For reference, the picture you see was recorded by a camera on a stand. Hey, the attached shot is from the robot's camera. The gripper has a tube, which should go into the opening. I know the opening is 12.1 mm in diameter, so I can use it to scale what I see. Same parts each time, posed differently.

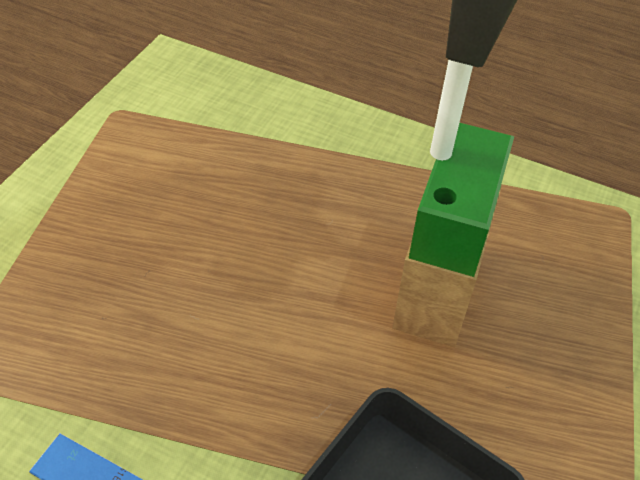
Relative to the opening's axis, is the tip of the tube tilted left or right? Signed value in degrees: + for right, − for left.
0

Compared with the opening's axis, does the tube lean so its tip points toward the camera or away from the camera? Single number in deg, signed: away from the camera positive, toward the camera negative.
2

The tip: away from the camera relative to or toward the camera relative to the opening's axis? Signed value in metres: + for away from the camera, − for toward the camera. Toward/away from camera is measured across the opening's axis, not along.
0.0311
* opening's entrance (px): (445, 196)
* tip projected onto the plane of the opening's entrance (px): (440, 152)
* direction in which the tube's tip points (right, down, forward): [-0.03, 0.61, 0.80]
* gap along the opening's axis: 0.0004 m

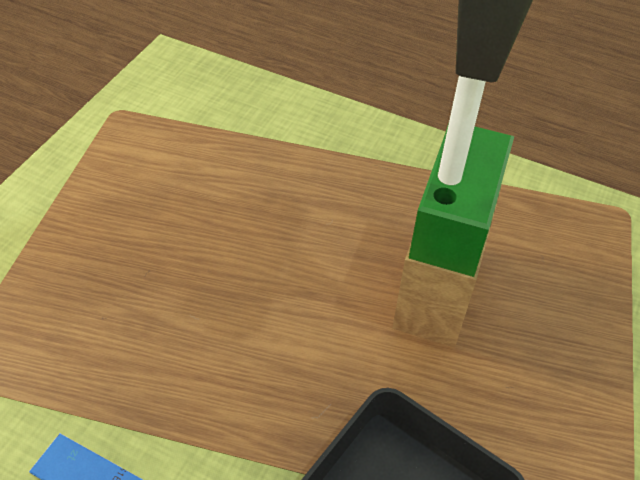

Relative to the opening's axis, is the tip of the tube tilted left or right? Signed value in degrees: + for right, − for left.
0

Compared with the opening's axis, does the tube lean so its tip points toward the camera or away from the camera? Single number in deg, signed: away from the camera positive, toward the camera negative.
0

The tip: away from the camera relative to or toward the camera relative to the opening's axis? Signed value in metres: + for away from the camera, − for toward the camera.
0.0000
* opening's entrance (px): (445, 196)
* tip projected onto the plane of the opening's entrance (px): (445, 196)
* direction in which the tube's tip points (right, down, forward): [-0.03, 0.63, 0.77]
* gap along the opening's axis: 0.0146 m

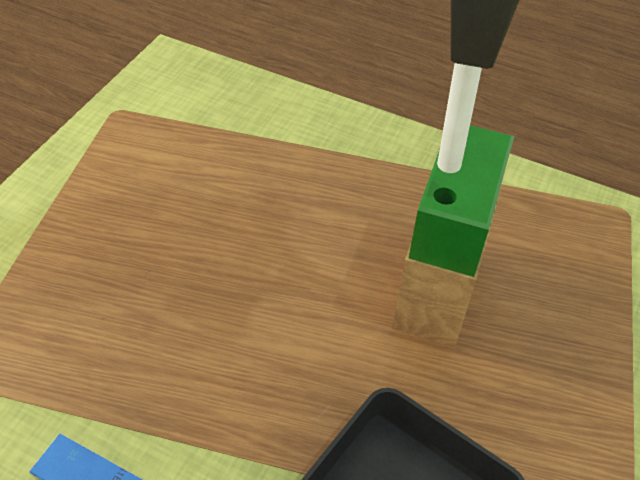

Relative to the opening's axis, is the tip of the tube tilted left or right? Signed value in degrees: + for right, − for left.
1

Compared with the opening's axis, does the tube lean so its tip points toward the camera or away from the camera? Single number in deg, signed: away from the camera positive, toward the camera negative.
1

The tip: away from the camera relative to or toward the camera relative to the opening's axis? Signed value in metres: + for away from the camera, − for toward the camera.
0.0020
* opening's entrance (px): (445, 196)
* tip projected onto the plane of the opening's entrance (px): (442, 192)
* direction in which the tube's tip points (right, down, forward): [0.00, 0.62, 0.78]
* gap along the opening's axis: 0.0207 m

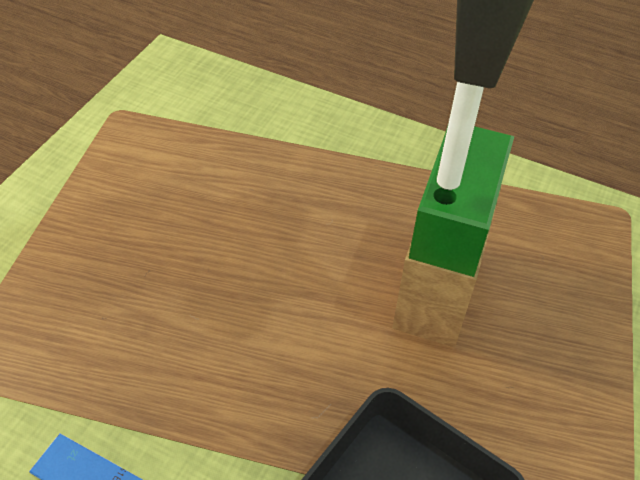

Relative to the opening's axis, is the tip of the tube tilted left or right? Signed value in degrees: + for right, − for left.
0

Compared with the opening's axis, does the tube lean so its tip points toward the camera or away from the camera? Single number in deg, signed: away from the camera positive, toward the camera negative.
0

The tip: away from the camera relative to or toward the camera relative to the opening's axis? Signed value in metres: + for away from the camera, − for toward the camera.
0.0000
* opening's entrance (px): (445, 196)
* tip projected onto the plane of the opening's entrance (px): (445, 196)
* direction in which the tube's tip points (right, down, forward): [-0.03, 0.63, 0.77]
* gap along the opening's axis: 0.0114 m

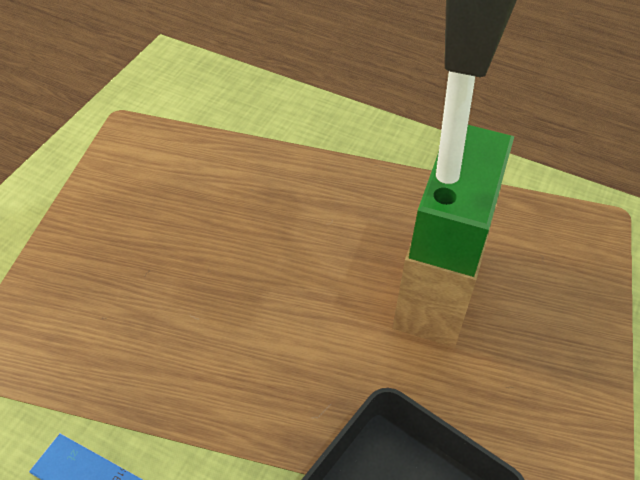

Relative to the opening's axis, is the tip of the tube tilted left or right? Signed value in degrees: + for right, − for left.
3

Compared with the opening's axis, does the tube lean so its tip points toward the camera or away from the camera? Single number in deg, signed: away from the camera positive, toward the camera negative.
-2

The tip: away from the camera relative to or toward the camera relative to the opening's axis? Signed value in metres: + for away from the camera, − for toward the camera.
0.0025
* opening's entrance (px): (445, 196)
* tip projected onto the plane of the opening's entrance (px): (443, 192)
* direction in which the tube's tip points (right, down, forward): [0.02, 0.67, 0.74]
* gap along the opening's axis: 0.0124 m

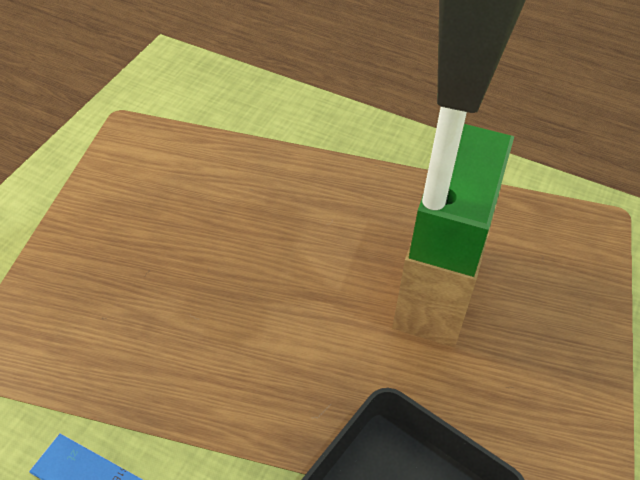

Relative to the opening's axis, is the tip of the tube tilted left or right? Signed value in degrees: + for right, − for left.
0

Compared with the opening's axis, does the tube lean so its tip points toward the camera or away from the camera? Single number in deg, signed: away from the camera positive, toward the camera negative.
-1

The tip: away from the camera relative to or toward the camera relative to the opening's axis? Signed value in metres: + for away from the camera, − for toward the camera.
-0.0056
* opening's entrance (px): (445, 196)
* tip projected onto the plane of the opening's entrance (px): (433, 201)
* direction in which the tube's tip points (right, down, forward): [-0.03, 0.64, 0.77]
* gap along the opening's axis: 0.0002 m

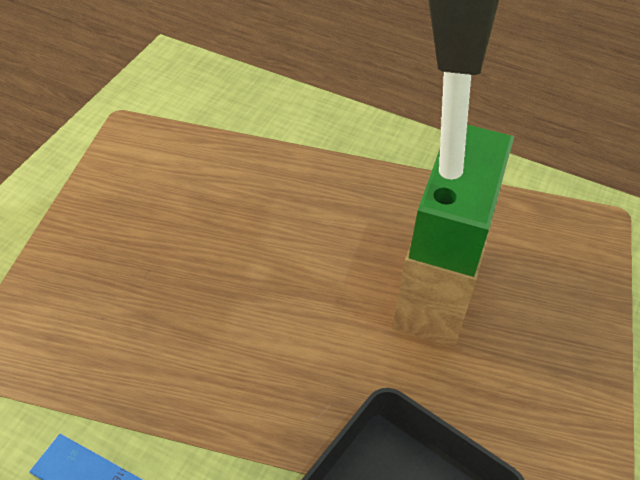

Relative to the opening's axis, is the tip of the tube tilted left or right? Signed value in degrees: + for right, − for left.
6

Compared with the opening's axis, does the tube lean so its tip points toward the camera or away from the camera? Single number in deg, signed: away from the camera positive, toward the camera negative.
2

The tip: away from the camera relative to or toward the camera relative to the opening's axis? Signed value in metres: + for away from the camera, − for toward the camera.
0.0000
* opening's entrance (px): (445, 196)
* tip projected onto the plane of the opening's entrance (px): (445, 196)
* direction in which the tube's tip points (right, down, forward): [0.09, 0.62, 0.78]
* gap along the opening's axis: 0.0187 m

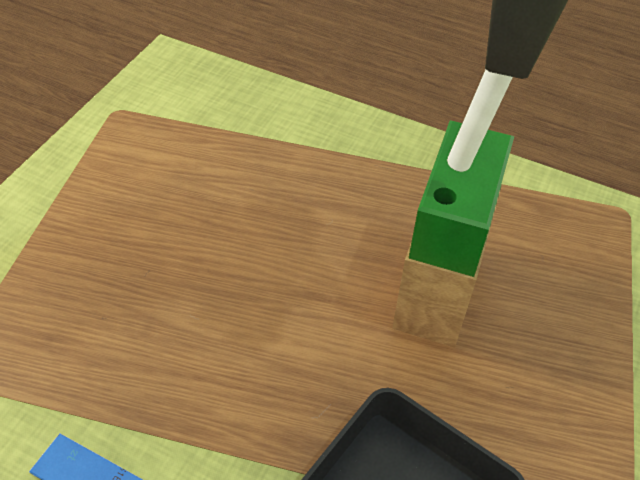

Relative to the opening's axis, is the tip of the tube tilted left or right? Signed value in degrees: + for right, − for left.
-7

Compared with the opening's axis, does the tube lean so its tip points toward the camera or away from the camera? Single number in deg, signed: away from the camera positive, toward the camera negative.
4

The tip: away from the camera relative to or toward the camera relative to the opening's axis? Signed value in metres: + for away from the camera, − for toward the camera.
0.0030
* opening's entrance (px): (445, 196)
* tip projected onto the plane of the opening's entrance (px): (451, 193)
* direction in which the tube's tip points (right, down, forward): [-0.13, 0.54, 0.83]
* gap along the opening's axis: 0.0228 m
